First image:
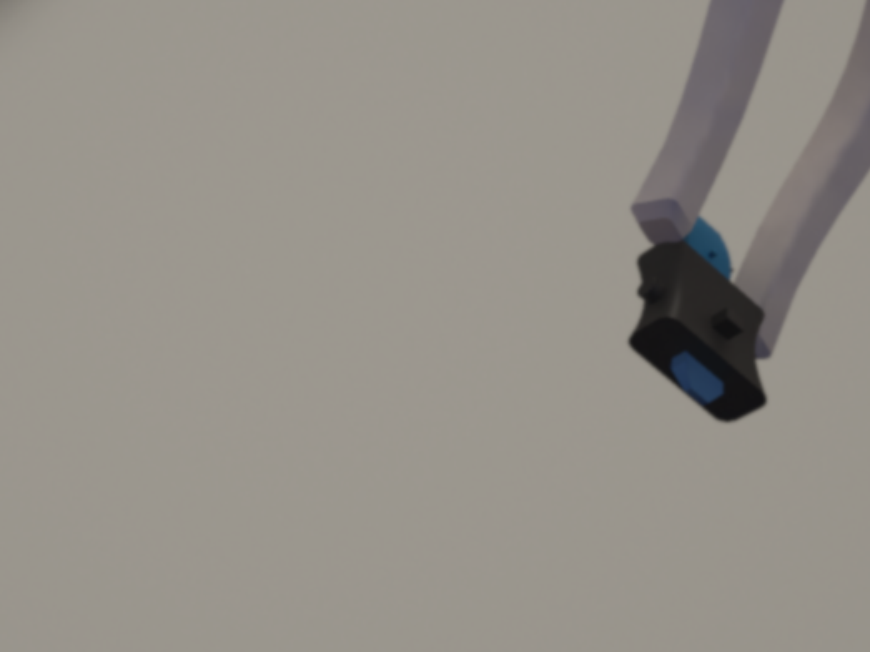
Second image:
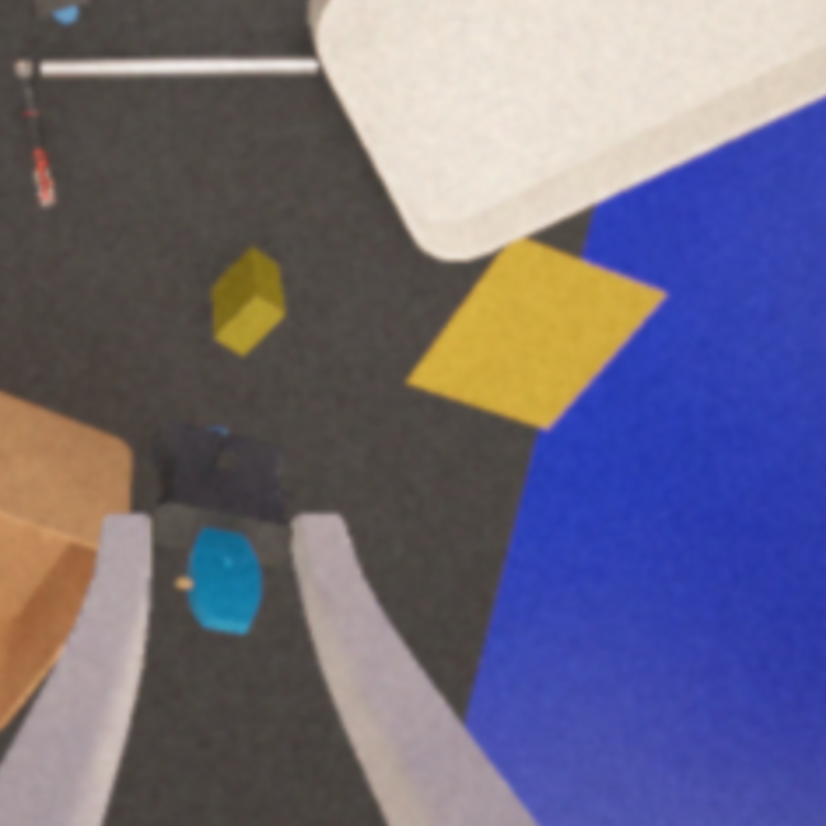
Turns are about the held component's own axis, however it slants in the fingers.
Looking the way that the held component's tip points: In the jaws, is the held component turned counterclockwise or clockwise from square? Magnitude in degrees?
16° clockwise

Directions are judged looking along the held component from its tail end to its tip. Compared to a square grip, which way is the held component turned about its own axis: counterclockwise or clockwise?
clockwise

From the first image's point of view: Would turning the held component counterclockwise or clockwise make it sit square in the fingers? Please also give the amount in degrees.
16° clockwise
